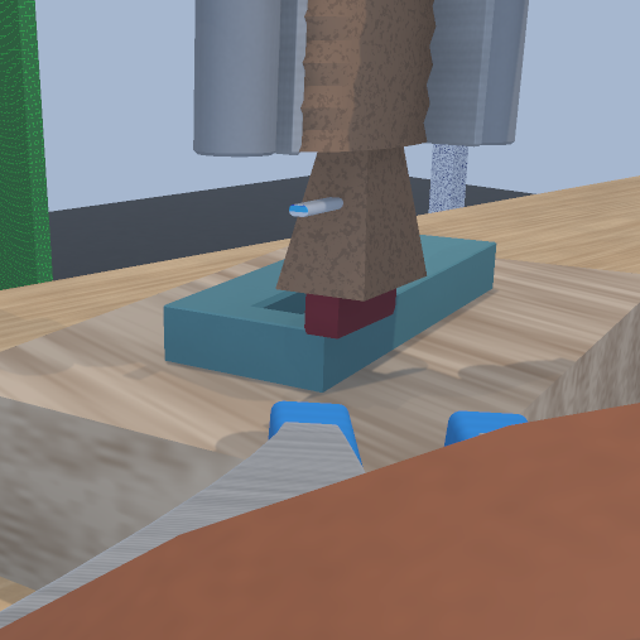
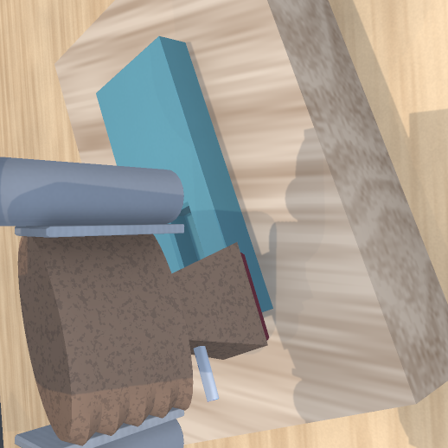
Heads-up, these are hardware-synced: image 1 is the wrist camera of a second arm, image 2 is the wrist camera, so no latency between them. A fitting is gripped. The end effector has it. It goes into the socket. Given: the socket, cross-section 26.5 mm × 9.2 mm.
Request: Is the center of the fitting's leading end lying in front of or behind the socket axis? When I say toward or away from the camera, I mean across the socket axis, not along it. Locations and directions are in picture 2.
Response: In front

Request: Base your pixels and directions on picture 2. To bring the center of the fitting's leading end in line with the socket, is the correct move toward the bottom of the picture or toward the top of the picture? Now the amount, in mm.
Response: Up, 14.7 mm

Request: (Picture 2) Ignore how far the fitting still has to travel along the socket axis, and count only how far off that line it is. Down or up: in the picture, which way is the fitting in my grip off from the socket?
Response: down

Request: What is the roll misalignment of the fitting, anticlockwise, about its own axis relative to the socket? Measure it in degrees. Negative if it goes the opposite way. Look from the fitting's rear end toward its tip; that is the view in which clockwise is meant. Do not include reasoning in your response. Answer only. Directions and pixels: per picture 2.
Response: 1

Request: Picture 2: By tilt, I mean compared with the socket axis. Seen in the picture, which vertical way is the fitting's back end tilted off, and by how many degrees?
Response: Up, 3°

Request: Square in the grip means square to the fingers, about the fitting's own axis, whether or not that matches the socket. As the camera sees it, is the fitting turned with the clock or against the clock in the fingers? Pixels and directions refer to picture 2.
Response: against
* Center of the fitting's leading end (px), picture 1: (351, 323)
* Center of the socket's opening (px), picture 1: (312, 293)
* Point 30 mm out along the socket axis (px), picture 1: (316, 134)
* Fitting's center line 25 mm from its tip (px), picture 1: (360, 175)
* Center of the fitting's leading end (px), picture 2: (249, 298)
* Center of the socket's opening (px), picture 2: (189, 254)
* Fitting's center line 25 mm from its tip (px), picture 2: (177, 310)
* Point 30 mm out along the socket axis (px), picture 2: (102, 267)
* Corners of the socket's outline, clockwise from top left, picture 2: (166, 217), (186, 205), (214, 294), (192, 303)
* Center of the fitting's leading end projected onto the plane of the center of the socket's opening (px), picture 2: (251, 297)
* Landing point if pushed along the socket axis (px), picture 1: (351, 328)

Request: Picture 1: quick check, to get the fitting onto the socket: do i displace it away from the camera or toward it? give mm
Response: away from the camera, 23.4 mm

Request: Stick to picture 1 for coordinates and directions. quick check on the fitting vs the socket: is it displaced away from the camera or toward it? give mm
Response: toward the camera, 23.4 mm
